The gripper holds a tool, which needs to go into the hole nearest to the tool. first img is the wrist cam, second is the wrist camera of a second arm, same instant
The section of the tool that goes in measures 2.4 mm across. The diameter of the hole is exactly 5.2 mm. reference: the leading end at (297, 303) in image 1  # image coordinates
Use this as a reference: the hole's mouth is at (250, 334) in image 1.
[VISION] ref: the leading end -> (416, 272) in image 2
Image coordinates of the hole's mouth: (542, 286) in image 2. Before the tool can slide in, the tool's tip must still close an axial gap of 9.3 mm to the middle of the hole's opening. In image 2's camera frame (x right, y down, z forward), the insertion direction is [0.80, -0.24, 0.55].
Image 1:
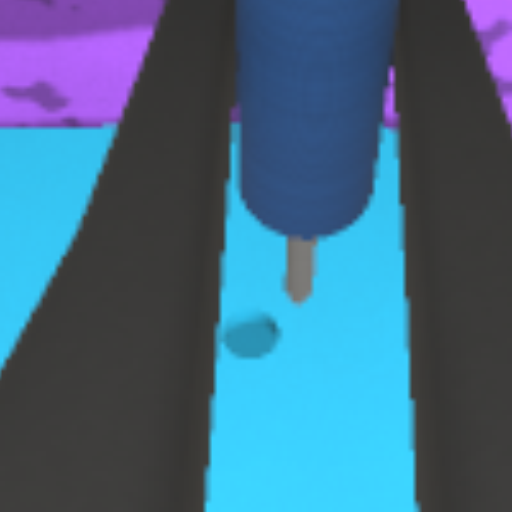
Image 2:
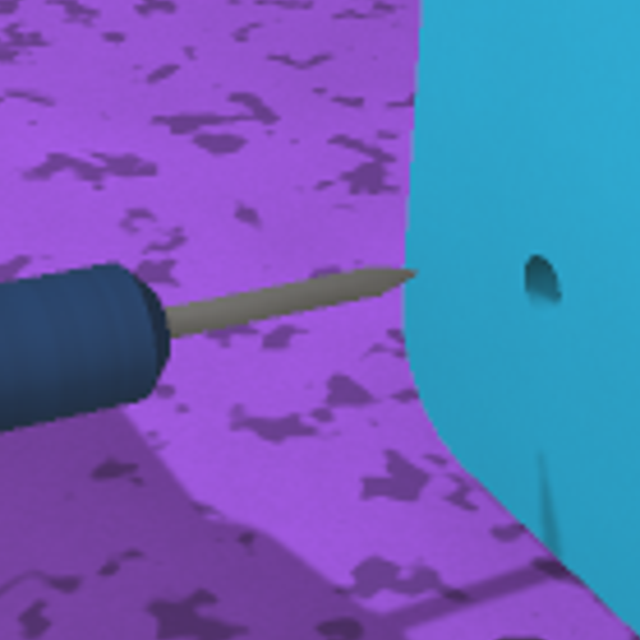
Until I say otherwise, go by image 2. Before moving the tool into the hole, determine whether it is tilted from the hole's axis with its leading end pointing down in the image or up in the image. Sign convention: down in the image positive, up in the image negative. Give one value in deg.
2
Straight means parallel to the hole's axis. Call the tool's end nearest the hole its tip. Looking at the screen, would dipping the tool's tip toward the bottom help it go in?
No
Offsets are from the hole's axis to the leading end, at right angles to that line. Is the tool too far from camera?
Yes
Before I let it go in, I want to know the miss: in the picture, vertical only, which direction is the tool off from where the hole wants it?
Up
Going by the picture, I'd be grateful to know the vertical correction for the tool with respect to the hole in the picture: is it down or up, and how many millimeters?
Down, 4 mm
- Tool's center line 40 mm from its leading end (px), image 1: (312, 74)
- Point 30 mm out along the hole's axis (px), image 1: (239, 183)
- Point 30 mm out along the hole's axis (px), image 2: (204, 374)
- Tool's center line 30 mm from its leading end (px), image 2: (53, 346)
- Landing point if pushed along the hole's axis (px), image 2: (513, 249)
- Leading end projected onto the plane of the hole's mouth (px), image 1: (298, 344)
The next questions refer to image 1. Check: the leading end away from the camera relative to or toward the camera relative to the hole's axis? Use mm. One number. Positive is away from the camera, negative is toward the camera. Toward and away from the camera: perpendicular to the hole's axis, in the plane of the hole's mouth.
-1
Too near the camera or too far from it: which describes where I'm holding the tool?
Too near the camera.
